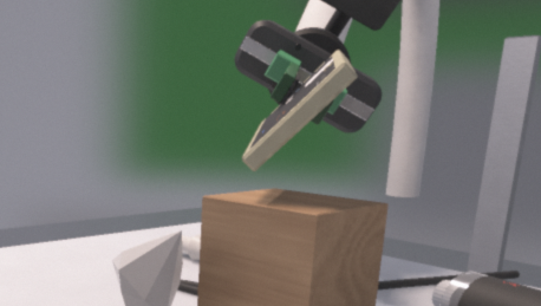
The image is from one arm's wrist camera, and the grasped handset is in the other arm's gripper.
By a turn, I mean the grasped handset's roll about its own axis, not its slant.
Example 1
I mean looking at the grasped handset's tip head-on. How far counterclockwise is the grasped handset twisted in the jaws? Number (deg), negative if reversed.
-15.4

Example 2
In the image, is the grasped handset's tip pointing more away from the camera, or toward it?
Toward

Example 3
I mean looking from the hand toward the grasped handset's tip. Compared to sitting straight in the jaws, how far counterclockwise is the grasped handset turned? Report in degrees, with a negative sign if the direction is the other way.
15.4

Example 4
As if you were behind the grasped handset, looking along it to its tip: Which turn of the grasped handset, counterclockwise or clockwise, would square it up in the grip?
Clockwise

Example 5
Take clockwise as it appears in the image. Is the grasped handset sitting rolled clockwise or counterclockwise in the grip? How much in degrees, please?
Clockwise, 15.4°
